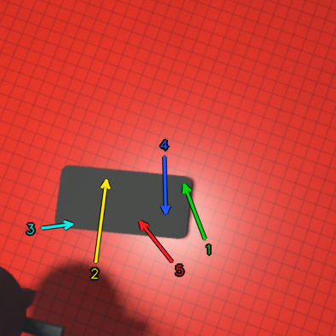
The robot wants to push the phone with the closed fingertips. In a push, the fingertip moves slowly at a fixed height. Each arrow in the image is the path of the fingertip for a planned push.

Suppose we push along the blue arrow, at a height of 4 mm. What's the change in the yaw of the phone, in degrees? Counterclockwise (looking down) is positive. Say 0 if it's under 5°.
-30
